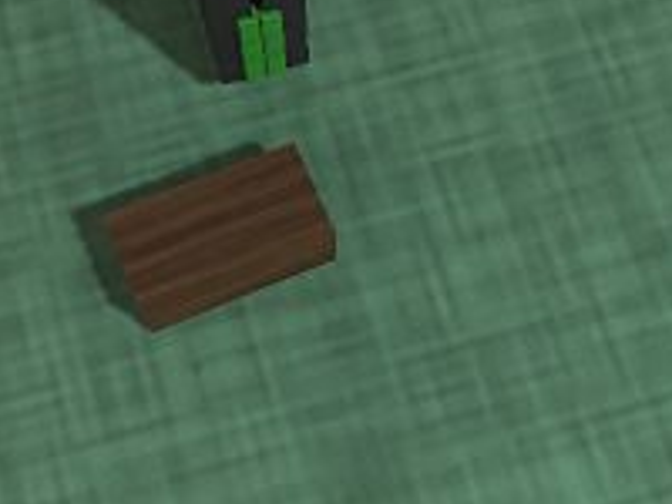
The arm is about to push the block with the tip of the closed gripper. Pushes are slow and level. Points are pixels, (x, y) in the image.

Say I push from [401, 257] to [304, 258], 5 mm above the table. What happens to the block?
It slides along with almost no turn.
